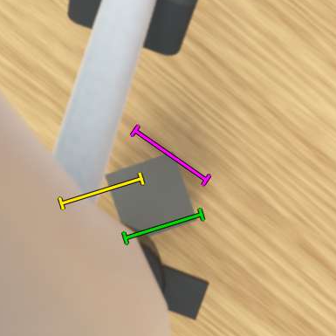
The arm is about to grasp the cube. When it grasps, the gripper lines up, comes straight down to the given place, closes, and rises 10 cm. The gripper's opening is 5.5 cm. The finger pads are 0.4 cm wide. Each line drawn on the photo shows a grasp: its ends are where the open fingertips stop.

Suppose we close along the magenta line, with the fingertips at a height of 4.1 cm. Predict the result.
It slips out as the fingers close.
